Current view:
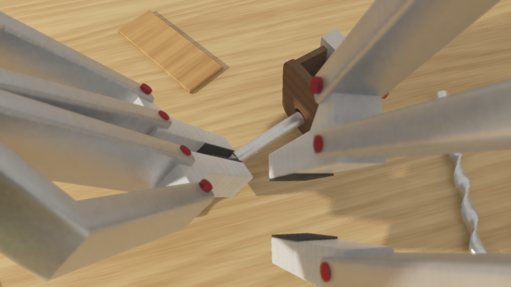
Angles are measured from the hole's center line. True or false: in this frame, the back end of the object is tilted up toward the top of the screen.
False
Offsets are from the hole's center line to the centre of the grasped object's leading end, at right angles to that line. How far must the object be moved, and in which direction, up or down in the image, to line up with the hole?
1.0 mm up
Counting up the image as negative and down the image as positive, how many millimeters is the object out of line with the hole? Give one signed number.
+1.0 mm
